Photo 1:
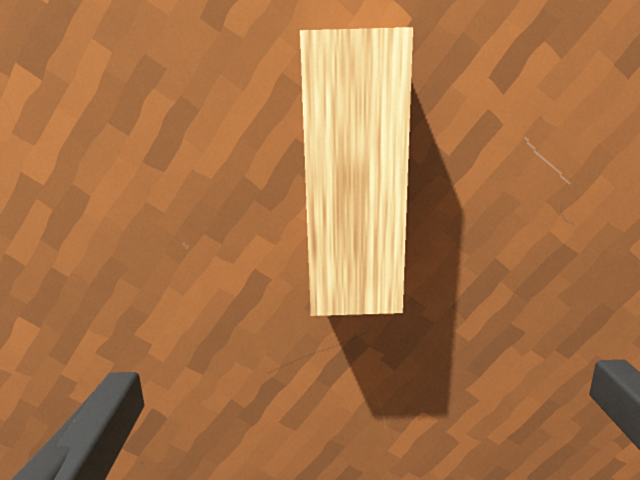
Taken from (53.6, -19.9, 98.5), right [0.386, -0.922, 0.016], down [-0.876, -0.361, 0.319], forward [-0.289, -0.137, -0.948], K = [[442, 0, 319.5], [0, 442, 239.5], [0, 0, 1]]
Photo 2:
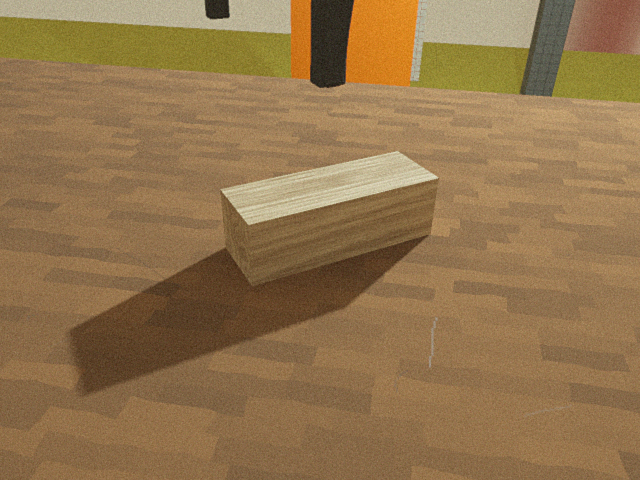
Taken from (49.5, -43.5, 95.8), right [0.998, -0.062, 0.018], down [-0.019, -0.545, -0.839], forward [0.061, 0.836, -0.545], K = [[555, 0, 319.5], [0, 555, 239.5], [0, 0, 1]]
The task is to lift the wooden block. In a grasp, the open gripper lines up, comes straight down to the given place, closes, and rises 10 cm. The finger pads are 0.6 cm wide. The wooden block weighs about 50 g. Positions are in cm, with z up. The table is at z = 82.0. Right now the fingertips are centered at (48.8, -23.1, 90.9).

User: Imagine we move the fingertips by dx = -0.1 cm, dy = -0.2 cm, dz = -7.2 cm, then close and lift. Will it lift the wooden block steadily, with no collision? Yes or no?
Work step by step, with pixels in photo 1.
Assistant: Open fingertips: (221, 266) and (475, 260)
Their height above the table: 1.7 cm
Way in: clear.
The fingers overlap it by 1.2 cm from their tips.
Width at the pads: 3.1 cm
Once gripped, the pads press on it head-on.
Weight: about 50 g
Center of mass: (352, 177), 3.1 cm horizontally from the middle of where it's gripped
The pads can hold that.
Answer: Yes
